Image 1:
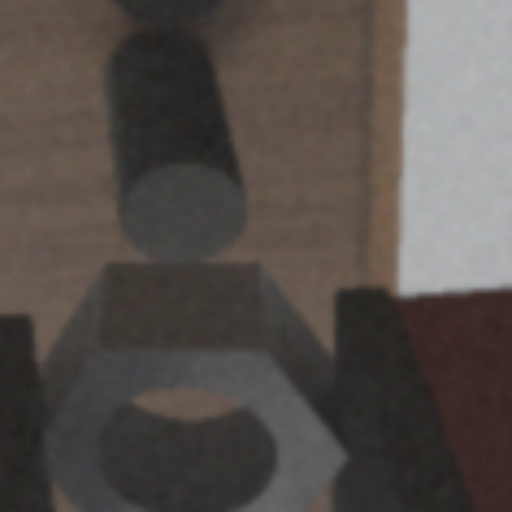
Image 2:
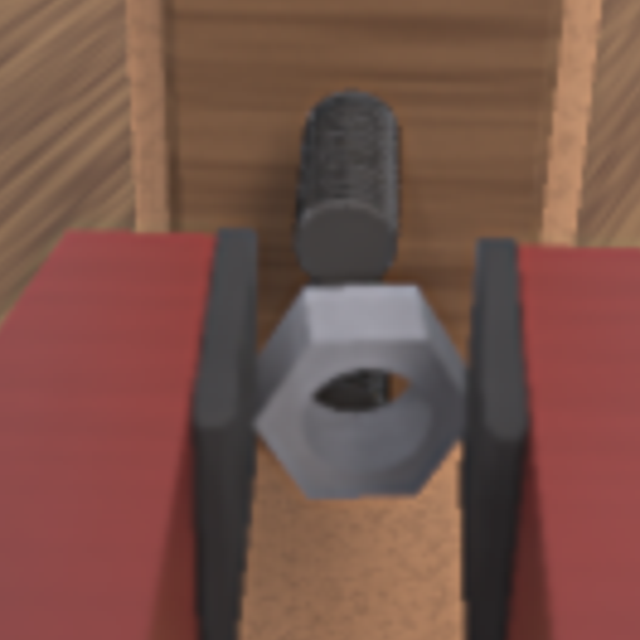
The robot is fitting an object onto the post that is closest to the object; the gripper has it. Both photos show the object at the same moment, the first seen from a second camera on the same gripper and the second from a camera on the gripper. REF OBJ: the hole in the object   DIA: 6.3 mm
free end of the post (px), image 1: (183, 214)
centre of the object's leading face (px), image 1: (187, 357)
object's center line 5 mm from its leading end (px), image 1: (186, 454)
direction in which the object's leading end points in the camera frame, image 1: [0.11, -0.50, 0.86]
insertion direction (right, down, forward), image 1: [0.00, -0.47, 0.88]
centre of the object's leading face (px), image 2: (356, 363)
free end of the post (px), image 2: (345, 247)
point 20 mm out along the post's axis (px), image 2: (333, 472)
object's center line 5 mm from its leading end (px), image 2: (365, 420)
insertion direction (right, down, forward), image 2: [0.06, -0.62, 0.78]
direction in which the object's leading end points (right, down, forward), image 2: [-0.05, -0.60, 0.80]
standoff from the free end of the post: 10.3 mm
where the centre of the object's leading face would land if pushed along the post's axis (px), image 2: (361, 255)
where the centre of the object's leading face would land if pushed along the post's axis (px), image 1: (163, 206)
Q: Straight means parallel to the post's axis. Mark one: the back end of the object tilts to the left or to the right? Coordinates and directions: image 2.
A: right
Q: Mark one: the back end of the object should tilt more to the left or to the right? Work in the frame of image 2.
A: left
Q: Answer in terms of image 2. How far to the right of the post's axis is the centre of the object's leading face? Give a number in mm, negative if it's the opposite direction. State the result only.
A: 0.9
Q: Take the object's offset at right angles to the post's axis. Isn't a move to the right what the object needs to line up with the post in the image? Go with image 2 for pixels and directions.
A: No
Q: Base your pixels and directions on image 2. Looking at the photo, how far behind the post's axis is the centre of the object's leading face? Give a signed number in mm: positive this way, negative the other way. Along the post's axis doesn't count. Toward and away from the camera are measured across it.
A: 0.5
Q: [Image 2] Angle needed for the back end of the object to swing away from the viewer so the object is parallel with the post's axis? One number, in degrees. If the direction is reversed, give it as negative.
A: 1
